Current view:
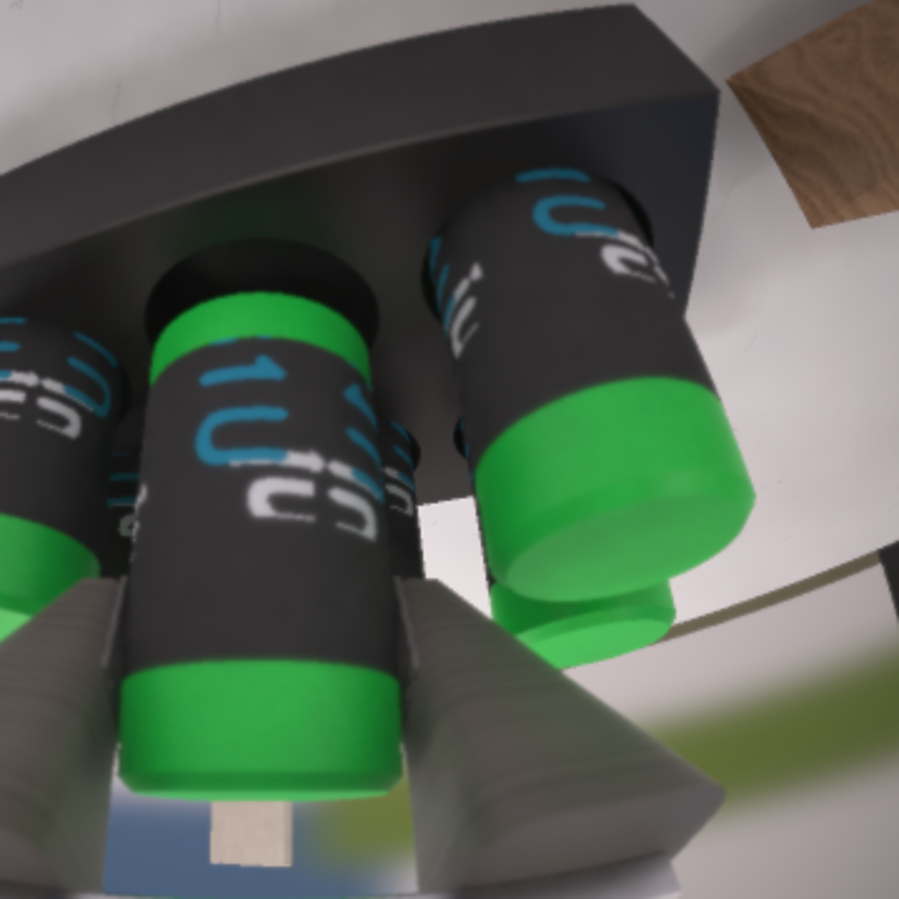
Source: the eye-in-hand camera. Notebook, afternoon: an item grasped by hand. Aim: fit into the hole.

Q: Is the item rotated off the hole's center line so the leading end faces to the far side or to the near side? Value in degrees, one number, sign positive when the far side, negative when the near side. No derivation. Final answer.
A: 0.0
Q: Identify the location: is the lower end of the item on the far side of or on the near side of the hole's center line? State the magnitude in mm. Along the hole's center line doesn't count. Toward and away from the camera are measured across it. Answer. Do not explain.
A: 2.0 mm to the far side
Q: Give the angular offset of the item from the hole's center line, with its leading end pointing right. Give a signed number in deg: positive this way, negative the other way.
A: 0.0
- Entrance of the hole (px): [261, 328]
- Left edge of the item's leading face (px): [166, 361]
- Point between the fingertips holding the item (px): [260, 620]
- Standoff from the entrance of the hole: 5.8 mm
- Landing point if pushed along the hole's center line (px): [260, 335]
